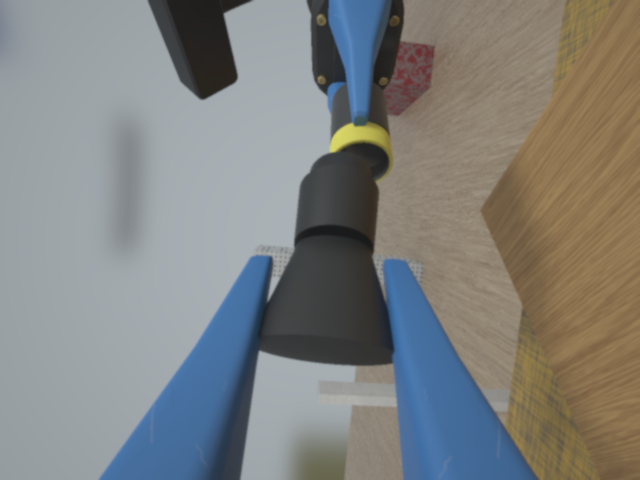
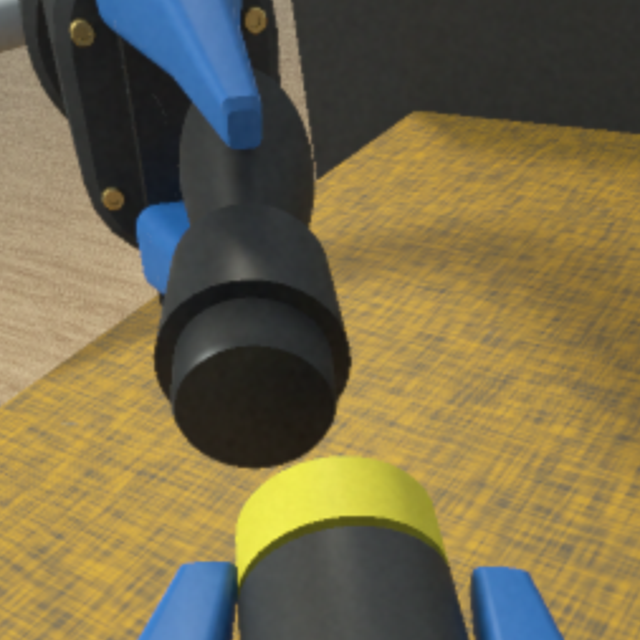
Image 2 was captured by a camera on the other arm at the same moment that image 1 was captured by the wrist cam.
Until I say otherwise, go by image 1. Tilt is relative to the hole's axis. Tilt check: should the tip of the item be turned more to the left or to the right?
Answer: left
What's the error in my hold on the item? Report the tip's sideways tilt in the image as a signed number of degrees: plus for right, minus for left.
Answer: 4°
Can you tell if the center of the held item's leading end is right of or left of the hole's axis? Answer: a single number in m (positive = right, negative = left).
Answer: -0.0082
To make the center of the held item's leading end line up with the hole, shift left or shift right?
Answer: Right
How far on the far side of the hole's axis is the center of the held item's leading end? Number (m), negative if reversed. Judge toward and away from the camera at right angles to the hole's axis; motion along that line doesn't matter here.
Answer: -0.0105
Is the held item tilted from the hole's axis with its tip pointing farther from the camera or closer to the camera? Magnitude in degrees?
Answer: Closer, 1 degree
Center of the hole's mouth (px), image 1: (361, 165)
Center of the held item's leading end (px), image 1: (340, 174)
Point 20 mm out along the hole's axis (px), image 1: (362, 200)
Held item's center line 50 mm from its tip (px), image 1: (329, 295)
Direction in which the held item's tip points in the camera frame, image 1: [0.10, -0.83, 0.55]
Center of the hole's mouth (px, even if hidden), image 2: (336, 532)
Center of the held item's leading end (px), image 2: (255, 411)
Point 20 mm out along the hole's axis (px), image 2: (322, 439)
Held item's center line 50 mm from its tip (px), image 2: (249, 227)
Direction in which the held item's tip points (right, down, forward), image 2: [0.09, 0.75, -0.66]
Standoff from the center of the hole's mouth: 0.0159 m
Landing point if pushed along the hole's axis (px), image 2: (259, 486)
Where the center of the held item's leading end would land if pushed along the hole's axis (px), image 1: (340, 146)
